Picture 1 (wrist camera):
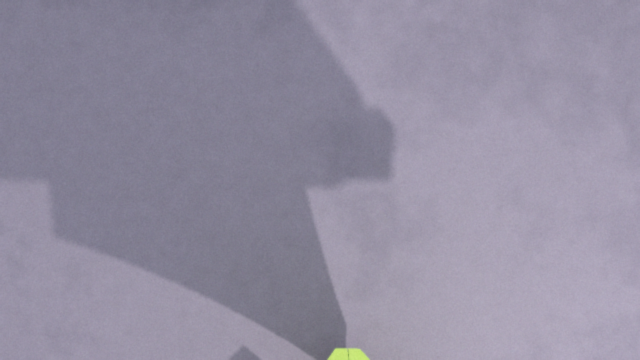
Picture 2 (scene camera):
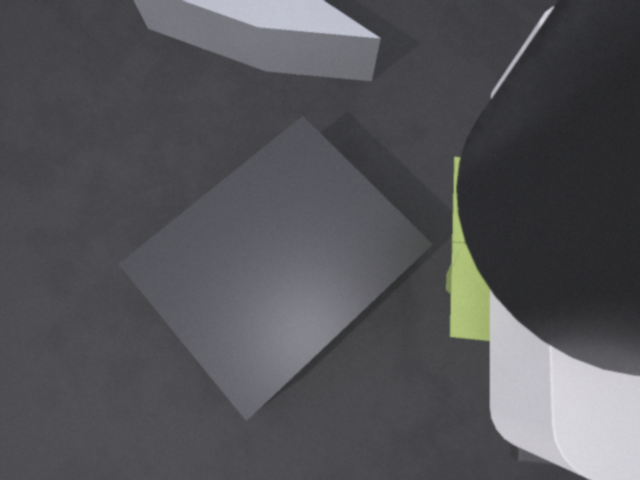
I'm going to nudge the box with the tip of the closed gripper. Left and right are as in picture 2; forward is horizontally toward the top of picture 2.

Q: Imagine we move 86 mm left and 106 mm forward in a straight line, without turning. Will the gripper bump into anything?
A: Yes.
